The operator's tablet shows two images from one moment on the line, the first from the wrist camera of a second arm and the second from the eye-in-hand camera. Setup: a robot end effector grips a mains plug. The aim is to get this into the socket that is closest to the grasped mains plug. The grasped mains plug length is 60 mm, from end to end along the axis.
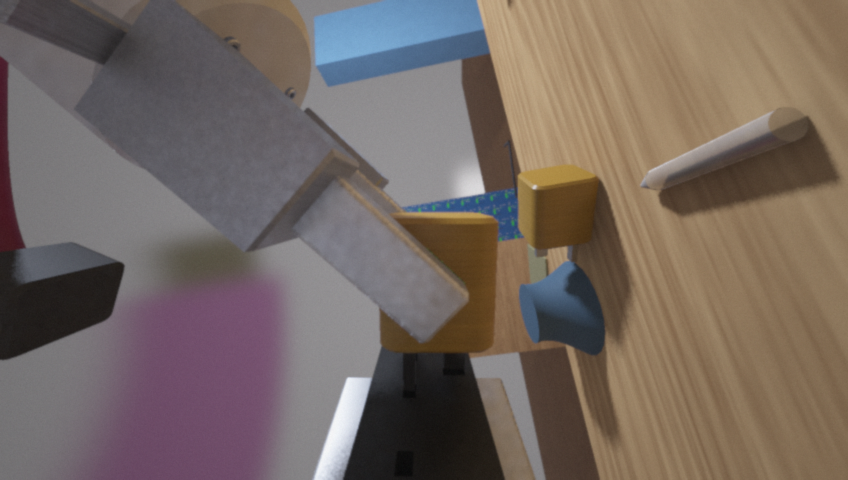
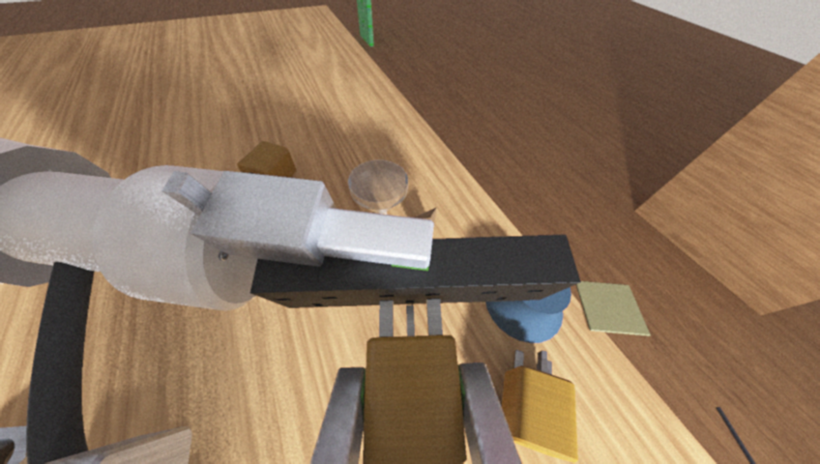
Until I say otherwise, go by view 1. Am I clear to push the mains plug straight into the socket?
Yes. It's lined up and straight, so slide it straight in.
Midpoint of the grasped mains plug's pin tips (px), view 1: (434, 366)
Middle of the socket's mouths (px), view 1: (434, 371)
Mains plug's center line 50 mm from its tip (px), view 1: (435, 242)
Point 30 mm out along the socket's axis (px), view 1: (435, 299)
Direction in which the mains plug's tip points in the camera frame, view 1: [0.00, 0.99, 0.15]
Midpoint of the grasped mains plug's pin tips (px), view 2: (409, 303)
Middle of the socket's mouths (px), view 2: (409, 299)
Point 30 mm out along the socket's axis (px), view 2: (411, 365)
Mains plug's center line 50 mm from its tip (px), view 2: (413, 423)
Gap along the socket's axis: 2.2 mm
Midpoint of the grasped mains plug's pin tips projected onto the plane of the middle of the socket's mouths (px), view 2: (409, 299)
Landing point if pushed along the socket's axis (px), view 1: (434, 371)
